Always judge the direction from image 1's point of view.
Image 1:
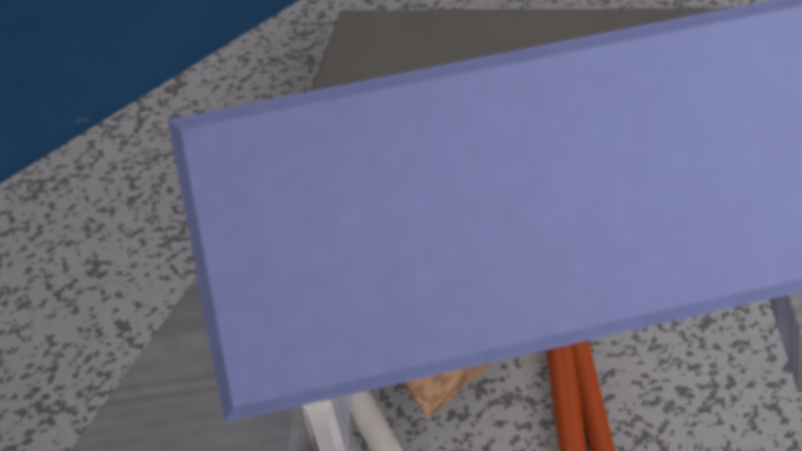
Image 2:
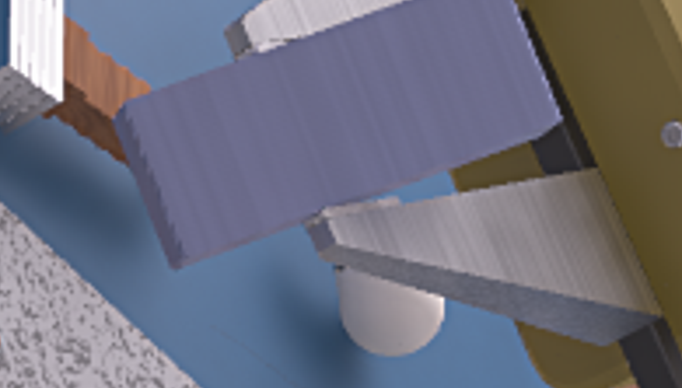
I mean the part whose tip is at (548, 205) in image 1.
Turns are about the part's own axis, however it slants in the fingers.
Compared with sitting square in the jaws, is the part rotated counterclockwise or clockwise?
counterclockwise
